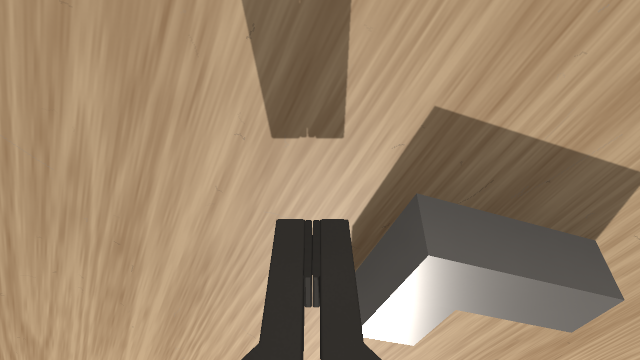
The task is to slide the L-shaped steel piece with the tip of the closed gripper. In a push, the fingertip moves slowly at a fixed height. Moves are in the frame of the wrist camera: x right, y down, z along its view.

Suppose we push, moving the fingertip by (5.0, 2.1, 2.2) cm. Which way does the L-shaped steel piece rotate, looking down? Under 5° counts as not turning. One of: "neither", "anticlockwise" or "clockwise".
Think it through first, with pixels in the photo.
The push goes from (312, 236) to (455, 288).
In the photo, it goes mostly right.
The center of mass is at (468, 274). Projected to the push's height, it's at (473, 294).
The push's line passes through the center of mass.
Pushing right, through the center of mass, slides it with almost no turn.
Answer: neither
